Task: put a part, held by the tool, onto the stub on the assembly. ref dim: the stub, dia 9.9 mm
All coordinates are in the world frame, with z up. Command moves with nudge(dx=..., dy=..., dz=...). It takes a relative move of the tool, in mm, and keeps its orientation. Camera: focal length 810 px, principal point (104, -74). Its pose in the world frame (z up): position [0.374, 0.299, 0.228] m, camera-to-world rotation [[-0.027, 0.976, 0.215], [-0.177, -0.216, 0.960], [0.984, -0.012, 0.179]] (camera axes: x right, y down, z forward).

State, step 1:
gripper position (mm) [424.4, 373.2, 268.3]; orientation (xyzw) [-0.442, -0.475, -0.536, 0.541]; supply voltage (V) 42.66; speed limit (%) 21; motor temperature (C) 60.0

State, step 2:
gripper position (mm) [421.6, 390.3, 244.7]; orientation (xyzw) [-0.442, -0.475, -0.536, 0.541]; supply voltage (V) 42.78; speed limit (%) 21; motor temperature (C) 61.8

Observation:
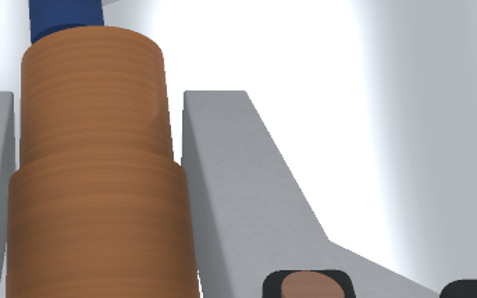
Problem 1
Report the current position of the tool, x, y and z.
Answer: [421.6, 390.3, 244.7]
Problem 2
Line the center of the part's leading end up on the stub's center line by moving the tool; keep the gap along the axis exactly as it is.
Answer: nudge(dx=0.0, dy=0.1, dz=-2.8)
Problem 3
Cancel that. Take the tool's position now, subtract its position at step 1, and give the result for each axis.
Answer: [-2.8, 17.1, -23.6]
